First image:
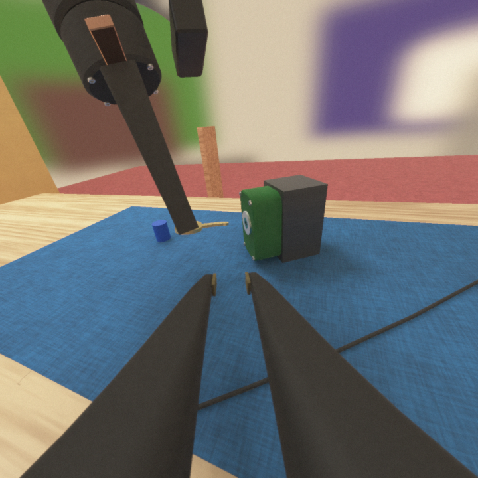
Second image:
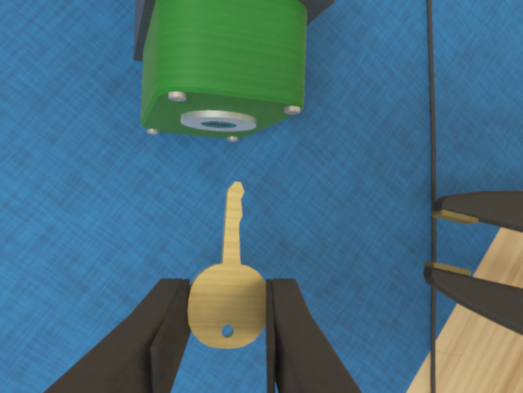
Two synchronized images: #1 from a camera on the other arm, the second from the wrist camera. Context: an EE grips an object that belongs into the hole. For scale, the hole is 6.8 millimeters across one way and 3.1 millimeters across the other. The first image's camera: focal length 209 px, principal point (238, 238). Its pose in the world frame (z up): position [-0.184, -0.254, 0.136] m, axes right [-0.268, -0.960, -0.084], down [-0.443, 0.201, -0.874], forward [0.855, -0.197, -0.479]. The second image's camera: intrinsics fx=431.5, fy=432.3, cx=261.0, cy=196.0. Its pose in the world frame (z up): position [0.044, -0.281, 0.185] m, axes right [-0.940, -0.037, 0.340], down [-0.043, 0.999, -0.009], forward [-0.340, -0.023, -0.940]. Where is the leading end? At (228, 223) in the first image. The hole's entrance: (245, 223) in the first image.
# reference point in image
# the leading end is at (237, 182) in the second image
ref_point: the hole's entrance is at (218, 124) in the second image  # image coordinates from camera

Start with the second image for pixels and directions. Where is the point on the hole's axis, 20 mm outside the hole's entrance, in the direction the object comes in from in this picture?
(216, 184)

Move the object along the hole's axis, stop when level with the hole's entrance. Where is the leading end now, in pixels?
(239, 123)

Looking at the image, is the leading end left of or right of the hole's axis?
Right

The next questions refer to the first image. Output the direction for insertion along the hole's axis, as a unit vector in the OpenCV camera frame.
[0.96, -0.20, 0.20]

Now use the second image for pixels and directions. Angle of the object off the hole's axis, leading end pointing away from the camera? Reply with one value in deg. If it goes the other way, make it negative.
5

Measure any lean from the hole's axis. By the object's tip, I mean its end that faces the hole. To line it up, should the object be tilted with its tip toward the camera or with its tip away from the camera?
Tilt it 5° with its tip toward the camera.

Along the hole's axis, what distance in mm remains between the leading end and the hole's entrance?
19.4 mm

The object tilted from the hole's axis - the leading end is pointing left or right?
Right

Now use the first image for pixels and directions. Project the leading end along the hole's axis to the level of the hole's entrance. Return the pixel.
(247, 219)

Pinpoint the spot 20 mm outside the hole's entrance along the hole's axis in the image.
(227, 226)

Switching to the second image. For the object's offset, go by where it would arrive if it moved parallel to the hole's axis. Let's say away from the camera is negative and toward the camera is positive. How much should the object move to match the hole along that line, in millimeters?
-4.2 mm

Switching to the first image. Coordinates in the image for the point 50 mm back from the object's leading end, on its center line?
(177, 228)

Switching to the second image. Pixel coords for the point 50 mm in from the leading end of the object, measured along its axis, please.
(225, 340)

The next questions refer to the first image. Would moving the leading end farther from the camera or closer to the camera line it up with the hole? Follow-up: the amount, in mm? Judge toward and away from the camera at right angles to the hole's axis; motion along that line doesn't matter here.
Farther, 7.3 mm

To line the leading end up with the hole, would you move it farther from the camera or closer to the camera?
Farther
